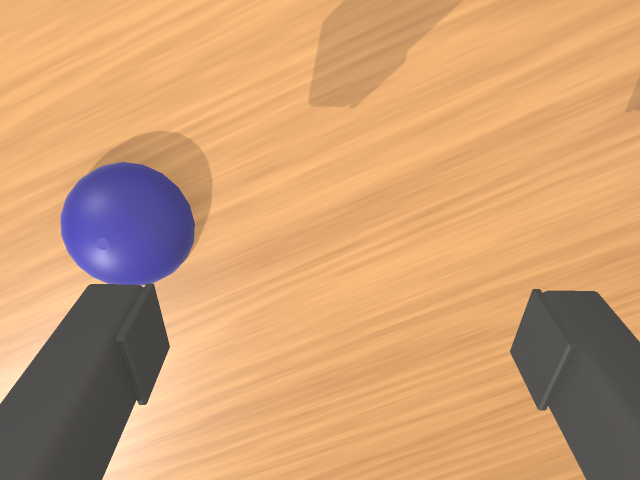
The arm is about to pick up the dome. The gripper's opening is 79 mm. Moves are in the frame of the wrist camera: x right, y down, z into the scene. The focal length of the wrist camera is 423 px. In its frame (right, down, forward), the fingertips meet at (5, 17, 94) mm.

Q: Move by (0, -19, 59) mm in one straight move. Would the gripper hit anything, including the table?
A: Yes.

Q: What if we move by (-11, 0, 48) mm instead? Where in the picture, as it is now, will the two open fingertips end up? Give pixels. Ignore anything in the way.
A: (183, 290) and (418, 293)

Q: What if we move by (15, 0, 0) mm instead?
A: (229, 316) and (585, 321)

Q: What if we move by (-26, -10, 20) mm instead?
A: (94, 264) and (389, 268)

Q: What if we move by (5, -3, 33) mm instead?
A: (218, 287) and (483, 291)

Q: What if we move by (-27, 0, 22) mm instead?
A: (94, 301) and (384, 305)
